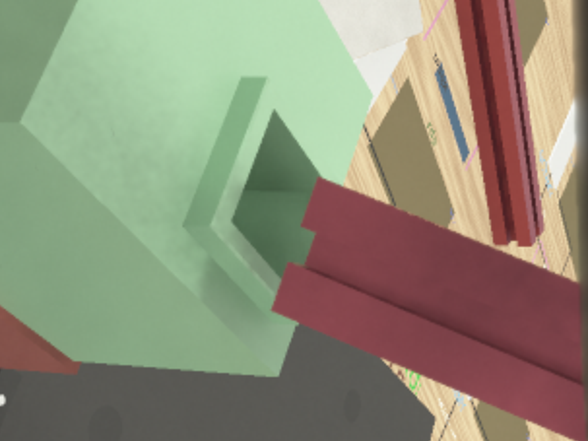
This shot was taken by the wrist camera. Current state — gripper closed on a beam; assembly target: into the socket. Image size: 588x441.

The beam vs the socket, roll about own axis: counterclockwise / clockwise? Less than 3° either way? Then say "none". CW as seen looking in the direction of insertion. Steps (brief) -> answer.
Across its tip, its midline runs from (299, 313) to (345, 186)
Matched to the socket, that would run from (289, 304) to (353, 198)
So it's rolled about 28° counterclockwise
Answer: Counterclockwise
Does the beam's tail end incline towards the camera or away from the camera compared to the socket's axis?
Away
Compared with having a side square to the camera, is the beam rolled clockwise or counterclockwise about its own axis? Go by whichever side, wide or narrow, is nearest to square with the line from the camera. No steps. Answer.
Counterclockwise
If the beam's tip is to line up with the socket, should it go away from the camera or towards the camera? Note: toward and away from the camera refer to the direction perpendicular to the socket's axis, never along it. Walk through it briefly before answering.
Tip at (322, 250), socket at (285, 206)
Gap along the axis ≈ 10.1 mm
Pushed straight in, it lands at (263, 248)
Its miss has a component of 23.2 px towards the camera
Scale that way ≈ 3.68 px/mm
Offset = 23.2 / 3.68 = 6.3 mm
Answer: Away
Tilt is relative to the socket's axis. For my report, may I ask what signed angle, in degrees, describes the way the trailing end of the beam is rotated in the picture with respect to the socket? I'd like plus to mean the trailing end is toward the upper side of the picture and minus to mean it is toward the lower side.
-19°
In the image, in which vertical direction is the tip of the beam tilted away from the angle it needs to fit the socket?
Up
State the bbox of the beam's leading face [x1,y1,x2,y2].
[270, 176, 369, 315]
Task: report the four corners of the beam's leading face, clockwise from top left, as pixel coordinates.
(318, 176), (369, 195), (325, 315), (270, 310)
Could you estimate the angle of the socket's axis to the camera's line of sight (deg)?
58°
